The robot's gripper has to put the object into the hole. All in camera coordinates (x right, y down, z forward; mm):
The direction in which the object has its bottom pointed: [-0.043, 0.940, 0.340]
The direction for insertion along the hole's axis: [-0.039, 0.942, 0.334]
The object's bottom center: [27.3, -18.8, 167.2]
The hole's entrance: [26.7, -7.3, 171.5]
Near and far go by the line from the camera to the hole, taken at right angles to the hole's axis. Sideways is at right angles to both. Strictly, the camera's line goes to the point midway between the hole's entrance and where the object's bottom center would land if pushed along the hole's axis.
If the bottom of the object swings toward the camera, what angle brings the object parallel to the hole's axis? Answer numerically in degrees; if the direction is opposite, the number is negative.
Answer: 0

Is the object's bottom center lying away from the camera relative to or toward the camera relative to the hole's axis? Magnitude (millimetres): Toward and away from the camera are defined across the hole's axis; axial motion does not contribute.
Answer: Toward, 0.2 mm

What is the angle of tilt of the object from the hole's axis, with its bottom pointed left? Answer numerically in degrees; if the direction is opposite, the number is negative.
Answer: 0
